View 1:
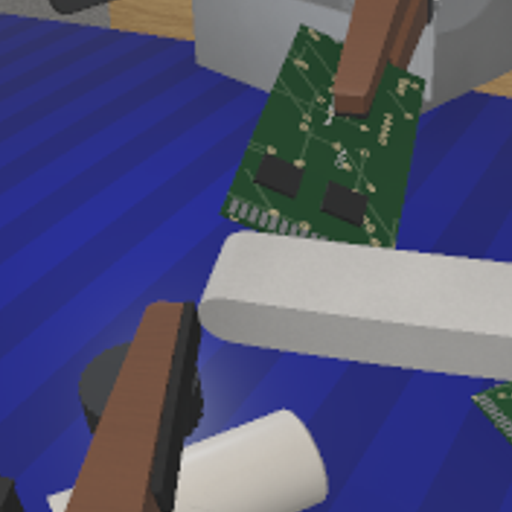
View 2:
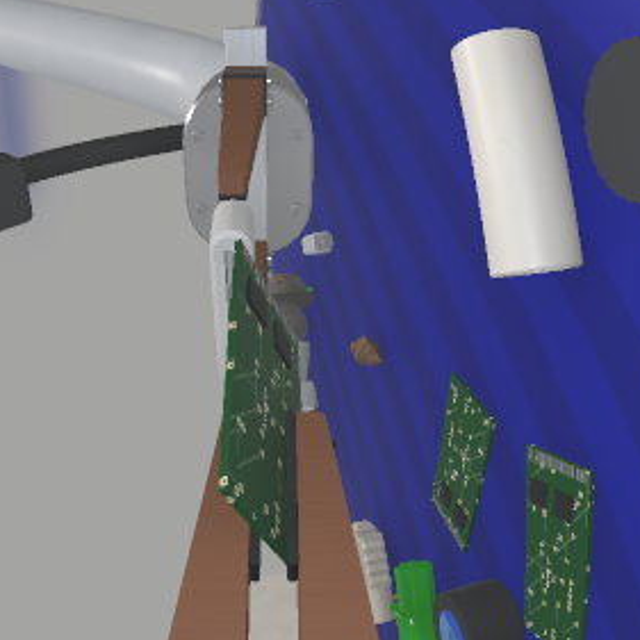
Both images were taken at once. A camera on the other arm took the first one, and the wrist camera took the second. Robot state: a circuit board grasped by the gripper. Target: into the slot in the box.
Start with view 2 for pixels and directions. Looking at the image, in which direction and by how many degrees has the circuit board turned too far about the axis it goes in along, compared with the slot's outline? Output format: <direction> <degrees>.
counterclockwise 24
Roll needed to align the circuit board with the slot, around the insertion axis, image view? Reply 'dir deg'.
cw 24
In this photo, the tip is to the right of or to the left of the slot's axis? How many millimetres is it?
9.0 mm right
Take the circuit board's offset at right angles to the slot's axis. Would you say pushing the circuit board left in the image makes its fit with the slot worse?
No
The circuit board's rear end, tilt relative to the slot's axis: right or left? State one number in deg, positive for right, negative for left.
0
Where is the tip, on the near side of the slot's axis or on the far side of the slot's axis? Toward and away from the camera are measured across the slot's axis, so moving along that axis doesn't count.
near side
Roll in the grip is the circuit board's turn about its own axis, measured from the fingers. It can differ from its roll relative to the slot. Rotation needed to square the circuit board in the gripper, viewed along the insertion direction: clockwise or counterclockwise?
Clockwise
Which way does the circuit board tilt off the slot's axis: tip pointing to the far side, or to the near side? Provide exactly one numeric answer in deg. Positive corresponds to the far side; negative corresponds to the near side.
1
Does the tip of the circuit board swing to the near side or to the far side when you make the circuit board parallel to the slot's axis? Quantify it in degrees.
1° to the near side
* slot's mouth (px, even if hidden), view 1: (357, 261)
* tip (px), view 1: (304, 248)
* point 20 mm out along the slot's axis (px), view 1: (377, 182)
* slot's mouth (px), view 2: (232, 304)
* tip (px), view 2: (268, 293)
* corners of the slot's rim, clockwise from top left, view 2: (224, 250), (234, 250), (239, 351), (230, 351)
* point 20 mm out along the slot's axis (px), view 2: (228, 357)
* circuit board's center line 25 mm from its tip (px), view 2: (268, 365)
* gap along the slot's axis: 10.3 mm
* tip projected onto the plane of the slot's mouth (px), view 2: (268, 267)
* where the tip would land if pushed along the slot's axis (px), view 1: (291, 290)
